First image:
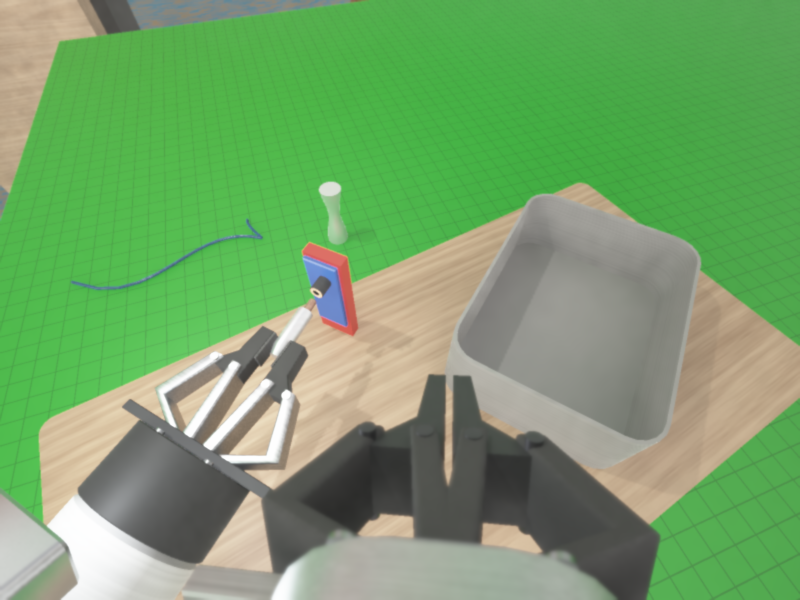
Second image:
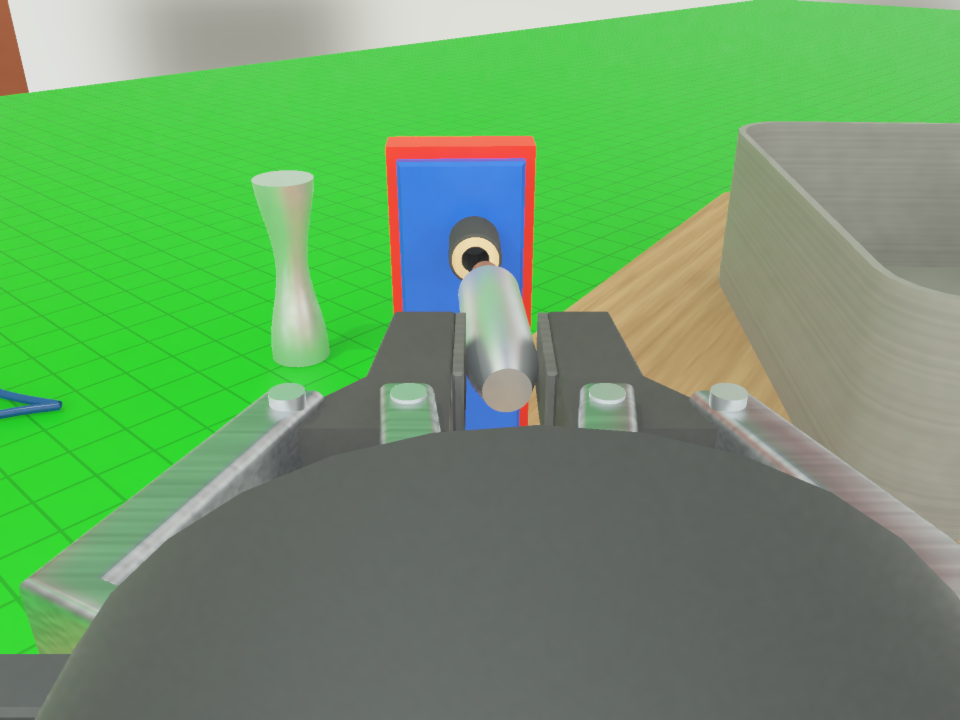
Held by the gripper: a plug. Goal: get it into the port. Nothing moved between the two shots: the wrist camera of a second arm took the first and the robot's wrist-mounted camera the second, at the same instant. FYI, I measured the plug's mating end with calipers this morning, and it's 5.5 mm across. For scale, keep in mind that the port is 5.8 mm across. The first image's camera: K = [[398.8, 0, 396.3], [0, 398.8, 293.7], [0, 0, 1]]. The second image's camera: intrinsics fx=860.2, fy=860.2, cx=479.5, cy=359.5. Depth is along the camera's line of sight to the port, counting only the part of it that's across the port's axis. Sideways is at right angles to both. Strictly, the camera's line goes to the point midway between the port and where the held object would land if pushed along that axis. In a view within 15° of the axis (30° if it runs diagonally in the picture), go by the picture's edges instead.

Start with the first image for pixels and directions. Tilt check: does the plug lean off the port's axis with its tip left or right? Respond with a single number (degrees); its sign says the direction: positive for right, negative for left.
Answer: -2
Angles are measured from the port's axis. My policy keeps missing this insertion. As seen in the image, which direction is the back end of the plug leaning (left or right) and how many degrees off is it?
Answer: Right, 2 degrees
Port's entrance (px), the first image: (316, 292)
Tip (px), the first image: (313, 300)
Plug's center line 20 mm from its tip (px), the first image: (298, 322)
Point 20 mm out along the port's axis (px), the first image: (300, 314)
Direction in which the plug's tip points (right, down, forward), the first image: [0.41, -0.75, 0.53]
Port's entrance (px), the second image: (475, 259)
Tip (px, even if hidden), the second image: (484, 272)
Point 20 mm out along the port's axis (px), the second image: (478, 298)
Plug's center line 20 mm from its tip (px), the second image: (492, 313)
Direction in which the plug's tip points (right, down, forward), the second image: [-0.06, -0.46, 0.89]
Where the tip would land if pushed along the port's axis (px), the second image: (483, 261)
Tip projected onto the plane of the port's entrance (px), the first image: (318, 294)
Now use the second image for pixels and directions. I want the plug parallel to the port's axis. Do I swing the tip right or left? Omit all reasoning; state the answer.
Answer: Right
